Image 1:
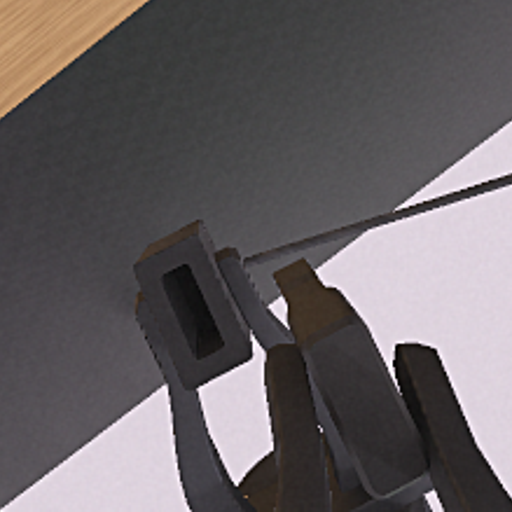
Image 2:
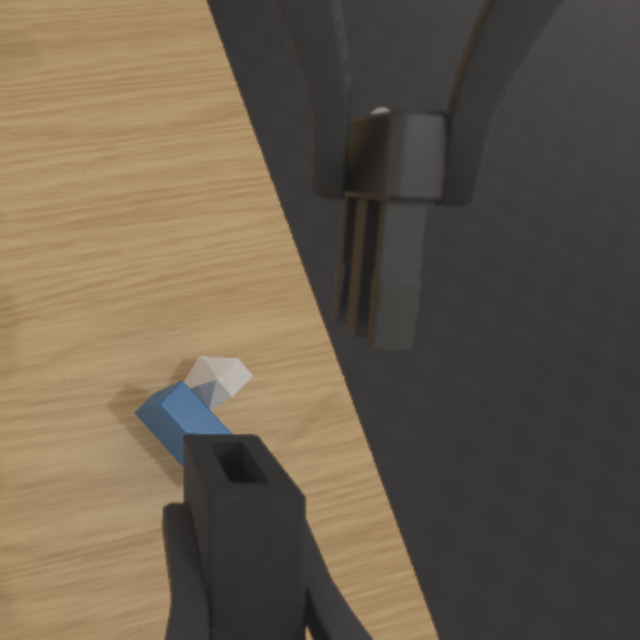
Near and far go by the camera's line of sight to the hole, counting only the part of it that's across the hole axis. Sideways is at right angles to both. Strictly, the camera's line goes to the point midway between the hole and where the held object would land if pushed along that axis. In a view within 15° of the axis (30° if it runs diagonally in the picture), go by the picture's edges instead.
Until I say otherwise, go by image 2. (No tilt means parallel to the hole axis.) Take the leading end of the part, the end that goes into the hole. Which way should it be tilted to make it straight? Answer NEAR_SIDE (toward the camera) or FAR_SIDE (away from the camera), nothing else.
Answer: NEAR_SIDE
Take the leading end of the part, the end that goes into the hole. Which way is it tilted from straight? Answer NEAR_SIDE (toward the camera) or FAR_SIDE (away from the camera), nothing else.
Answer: FAR_SIDE
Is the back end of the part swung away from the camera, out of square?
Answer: No
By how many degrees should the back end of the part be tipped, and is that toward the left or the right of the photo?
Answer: 4.3°, toward the left.
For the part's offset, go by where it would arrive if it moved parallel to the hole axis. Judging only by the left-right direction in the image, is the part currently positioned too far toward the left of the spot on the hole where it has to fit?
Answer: No
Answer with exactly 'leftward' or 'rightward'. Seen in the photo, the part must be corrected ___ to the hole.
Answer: leftward
